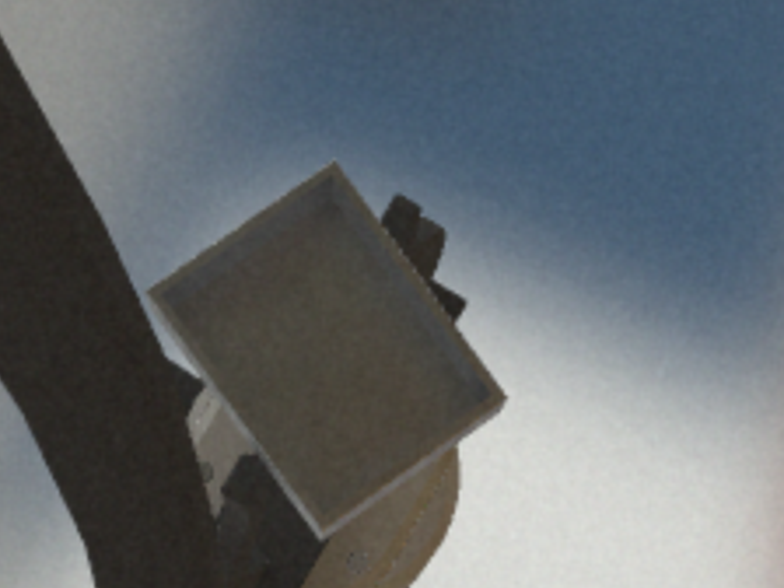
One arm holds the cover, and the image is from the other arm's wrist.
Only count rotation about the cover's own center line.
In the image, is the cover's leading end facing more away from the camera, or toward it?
Toward
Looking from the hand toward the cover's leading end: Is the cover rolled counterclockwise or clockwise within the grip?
Counterclockwise
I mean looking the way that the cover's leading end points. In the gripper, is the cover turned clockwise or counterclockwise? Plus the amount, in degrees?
Counterclockwise, 23.7°
